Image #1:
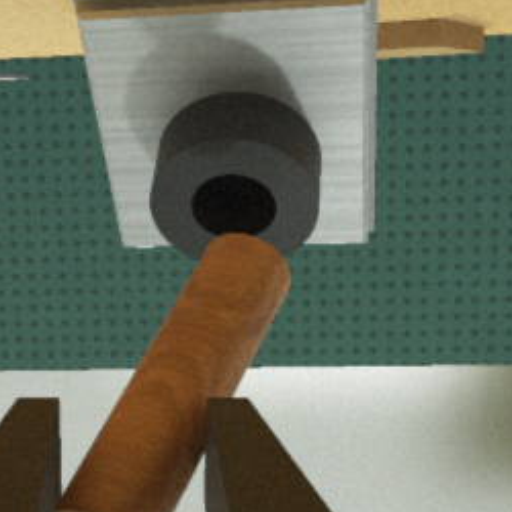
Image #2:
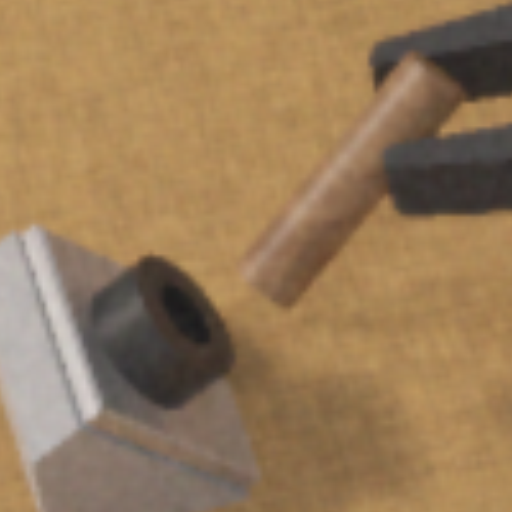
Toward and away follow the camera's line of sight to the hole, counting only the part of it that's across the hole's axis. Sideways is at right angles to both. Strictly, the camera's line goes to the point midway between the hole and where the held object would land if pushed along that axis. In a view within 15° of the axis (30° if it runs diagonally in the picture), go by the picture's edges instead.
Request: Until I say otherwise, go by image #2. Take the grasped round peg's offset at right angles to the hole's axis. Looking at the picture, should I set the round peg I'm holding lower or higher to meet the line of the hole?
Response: higher
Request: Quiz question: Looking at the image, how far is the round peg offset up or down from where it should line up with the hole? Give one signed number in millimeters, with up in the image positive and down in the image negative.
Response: -4.2 mm
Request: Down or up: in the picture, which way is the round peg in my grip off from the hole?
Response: down
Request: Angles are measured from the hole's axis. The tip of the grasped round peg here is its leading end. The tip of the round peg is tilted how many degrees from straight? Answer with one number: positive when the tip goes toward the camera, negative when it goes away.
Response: +11°
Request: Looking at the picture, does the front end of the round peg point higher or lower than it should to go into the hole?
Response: lower
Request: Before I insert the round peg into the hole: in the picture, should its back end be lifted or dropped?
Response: Dropped
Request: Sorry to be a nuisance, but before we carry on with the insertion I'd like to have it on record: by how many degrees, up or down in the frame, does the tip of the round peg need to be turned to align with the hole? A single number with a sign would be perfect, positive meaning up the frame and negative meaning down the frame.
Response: +13°
